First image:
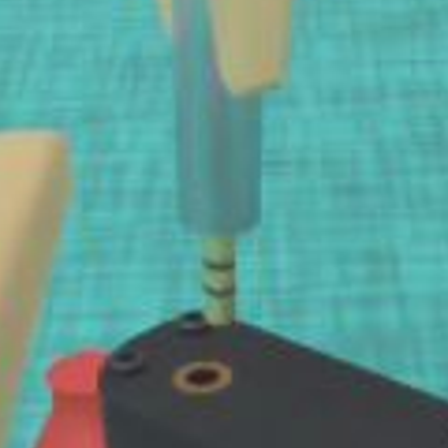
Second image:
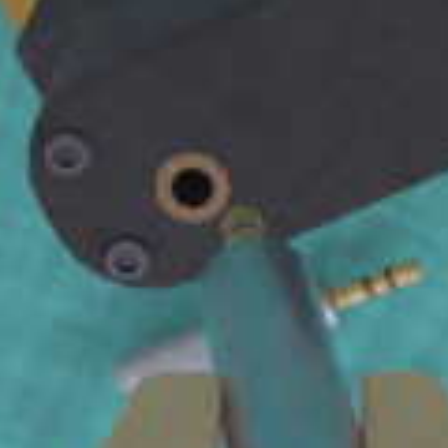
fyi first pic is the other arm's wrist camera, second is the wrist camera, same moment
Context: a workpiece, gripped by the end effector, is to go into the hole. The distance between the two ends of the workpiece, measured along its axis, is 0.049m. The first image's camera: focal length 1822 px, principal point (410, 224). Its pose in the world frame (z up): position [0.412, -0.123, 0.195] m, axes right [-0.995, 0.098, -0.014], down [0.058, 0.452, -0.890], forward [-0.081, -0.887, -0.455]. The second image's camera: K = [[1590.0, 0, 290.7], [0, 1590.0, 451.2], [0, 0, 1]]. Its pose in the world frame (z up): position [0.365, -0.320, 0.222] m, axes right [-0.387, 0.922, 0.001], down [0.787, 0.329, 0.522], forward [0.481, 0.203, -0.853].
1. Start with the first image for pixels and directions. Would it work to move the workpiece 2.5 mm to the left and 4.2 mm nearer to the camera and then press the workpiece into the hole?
No. That move goes the wrong way. Tilt the workpiece's tail end 3 degrees to the left and 6 degrees further from the camera, pivoting on its leading end. Shift the workpiece 2.5 mm to the left and 4.2 mm further from the camera. Then guide it straight in.
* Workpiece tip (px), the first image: (220, 319)
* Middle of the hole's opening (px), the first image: (202, 377)
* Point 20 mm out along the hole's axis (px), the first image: (190, 225)
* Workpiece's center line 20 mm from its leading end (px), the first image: (219, 167)
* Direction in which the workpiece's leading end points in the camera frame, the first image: [-0.05, 0.84, 0.54]
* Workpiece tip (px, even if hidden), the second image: (241, 222)
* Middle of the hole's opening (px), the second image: (192, 187)
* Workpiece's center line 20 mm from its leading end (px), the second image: (265, 322)
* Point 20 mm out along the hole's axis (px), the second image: (179, 280)
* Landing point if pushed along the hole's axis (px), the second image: (244, 179)
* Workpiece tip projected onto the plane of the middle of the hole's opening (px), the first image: (225, 394)
